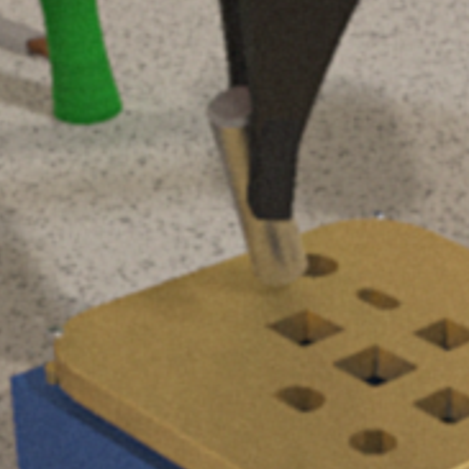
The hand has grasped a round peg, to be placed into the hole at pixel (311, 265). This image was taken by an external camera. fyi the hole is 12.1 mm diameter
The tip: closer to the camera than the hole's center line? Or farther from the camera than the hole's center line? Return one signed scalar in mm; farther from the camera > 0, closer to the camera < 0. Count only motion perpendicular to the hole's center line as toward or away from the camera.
-10.4
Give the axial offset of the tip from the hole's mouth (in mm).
3.9
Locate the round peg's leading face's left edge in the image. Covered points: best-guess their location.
(259, 271)
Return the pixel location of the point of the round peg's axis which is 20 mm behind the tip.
(261, 200)
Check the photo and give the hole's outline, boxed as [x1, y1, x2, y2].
[284, 253, 338, 277]
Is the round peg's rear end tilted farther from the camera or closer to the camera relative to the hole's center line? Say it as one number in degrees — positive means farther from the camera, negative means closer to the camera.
-18.7
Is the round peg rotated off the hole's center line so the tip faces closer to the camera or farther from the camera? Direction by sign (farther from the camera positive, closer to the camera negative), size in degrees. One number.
18.7
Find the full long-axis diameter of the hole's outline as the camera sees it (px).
54
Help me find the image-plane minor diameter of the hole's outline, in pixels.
24
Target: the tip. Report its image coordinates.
(281, 269)
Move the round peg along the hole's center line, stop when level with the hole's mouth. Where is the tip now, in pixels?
(281, 285)
